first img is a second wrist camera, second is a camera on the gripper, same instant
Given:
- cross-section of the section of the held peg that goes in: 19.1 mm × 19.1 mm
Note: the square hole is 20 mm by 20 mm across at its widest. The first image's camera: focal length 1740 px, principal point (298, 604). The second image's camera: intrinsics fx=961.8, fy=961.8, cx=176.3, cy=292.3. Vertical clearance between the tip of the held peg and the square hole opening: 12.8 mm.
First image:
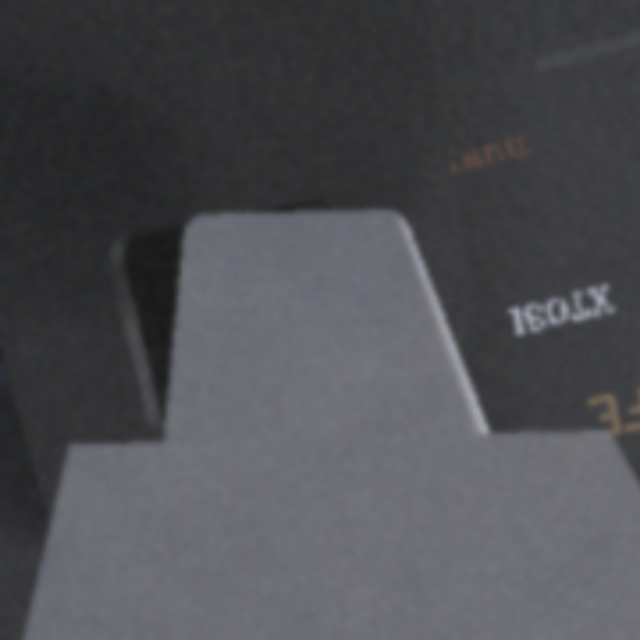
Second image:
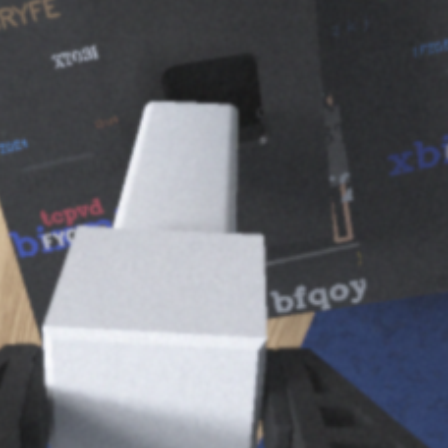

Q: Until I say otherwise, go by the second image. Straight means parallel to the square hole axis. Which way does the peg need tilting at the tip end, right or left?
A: Left

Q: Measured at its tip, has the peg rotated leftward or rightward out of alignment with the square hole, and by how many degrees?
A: Rightward, 5°

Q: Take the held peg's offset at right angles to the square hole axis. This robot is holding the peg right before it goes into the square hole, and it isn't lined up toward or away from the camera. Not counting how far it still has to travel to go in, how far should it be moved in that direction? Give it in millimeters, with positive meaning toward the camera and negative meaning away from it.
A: +2 mm
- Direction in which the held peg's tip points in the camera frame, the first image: [-0.04, -0.43, 0.90]
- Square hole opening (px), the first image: (241, 324)
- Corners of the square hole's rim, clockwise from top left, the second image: (164, 71), (256, 55), (267, 140), (179, 155)
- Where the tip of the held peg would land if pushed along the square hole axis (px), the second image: (187, 121)
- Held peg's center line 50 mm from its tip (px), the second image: (175, 257)
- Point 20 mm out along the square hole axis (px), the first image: (218, 379)
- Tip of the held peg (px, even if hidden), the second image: (190, 145)
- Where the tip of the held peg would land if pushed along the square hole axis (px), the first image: (306, 288)
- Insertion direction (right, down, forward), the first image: [0.07, -0.38, 0.92]
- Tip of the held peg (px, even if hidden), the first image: (297, 319)

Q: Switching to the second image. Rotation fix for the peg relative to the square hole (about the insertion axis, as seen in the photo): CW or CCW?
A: CCW

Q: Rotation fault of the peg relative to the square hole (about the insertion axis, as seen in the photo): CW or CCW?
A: CW
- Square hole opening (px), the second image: (216, 106)
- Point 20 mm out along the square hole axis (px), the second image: (223, 145)
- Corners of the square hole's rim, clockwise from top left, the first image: (114, 240), (323, 199), (364, 405), (163, 442)

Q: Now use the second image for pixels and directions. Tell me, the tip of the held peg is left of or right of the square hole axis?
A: Left
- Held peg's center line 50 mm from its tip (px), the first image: (326, 549)

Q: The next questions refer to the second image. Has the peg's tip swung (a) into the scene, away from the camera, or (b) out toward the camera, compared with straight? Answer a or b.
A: a

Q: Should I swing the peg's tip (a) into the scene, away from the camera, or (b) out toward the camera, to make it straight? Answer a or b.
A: b

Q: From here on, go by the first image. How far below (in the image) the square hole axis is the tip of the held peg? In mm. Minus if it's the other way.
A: -4
